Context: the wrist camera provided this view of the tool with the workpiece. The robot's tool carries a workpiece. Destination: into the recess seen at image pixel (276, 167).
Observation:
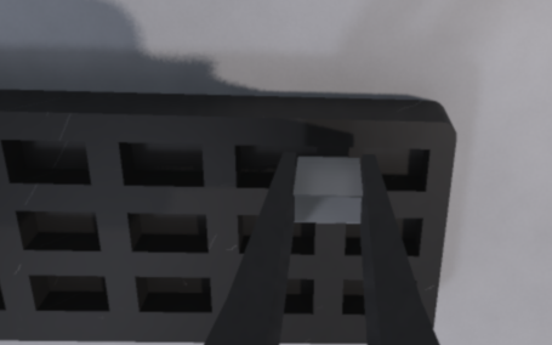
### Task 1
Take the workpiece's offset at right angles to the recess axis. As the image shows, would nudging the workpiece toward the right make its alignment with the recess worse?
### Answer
Yes

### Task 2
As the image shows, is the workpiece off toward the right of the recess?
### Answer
Yes
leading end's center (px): [328, 169]
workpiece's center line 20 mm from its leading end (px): [327, 209]
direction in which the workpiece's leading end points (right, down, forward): [-0.02, -0.34, 0.94]

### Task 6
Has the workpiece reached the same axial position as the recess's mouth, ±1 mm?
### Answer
yes
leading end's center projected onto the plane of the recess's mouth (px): [328, 168]
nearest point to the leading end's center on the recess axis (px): [276, 167]
